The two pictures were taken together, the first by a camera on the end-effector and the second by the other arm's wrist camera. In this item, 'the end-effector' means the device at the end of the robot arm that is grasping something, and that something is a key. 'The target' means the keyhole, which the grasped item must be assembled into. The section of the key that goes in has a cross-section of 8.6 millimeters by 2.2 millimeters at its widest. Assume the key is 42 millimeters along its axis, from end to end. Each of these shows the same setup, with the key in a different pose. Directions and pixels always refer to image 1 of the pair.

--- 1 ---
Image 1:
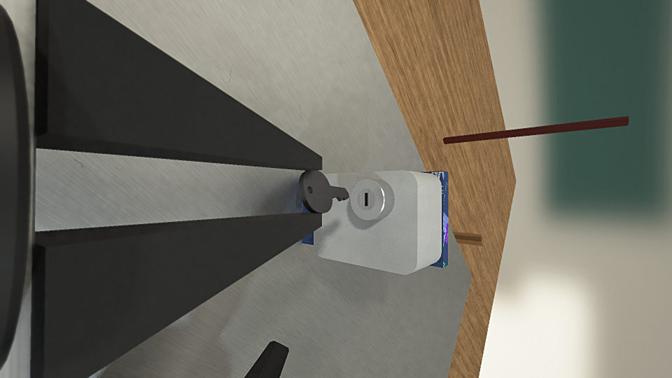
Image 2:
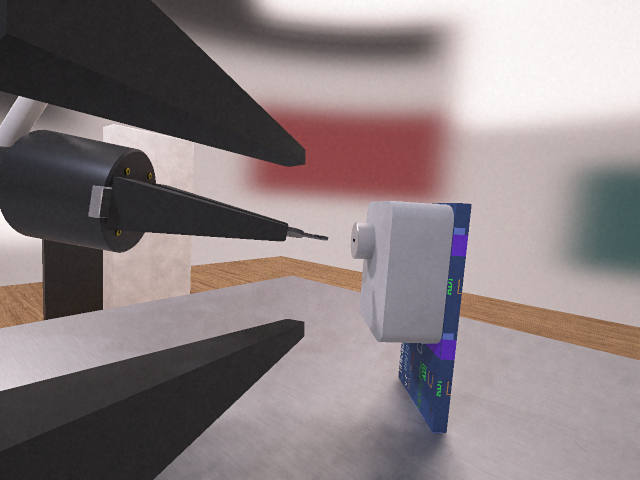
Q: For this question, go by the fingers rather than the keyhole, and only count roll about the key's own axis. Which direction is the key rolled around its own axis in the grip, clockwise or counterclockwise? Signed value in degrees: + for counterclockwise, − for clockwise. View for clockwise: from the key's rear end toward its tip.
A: 16
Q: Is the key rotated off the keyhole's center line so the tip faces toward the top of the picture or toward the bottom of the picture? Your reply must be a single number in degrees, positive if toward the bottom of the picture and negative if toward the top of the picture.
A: 4
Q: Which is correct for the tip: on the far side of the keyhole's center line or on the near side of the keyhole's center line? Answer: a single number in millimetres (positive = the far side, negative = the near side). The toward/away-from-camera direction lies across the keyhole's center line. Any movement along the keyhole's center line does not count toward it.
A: 0.1
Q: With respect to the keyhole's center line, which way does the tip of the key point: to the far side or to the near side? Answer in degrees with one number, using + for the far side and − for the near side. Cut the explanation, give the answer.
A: 7
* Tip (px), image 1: [347, 195]

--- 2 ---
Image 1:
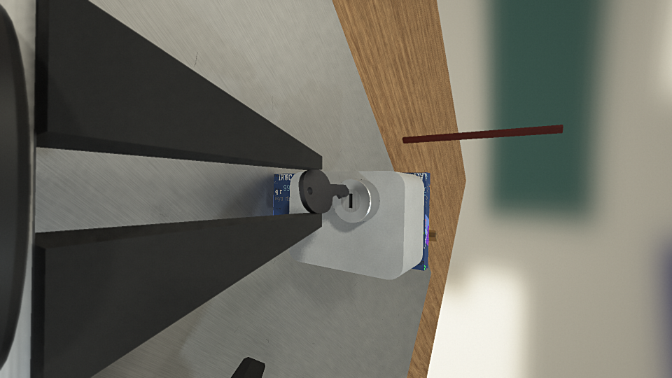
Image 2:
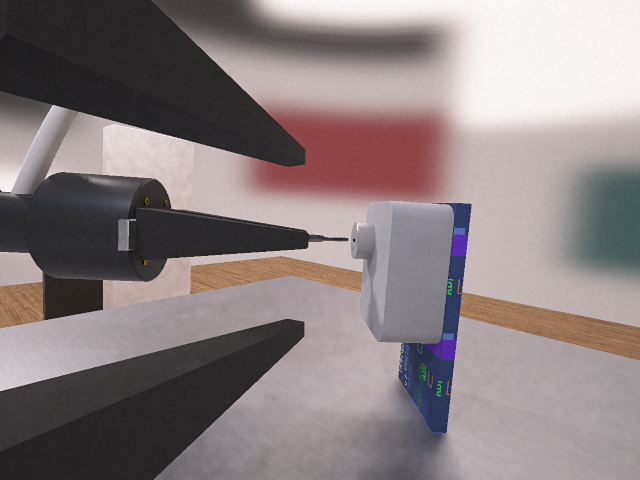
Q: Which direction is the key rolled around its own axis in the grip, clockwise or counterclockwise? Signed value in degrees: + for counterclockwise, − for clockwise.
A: 11
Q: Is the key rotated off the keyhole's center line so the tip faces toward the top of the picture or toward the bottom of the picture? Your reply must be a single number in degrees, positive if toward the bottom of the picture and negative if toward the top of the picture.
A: 0
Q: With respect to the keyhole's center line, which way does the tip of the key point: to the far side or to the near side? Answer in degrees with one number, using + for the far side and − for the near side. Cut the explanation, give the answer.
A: -2
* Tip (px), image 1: [347, 192]
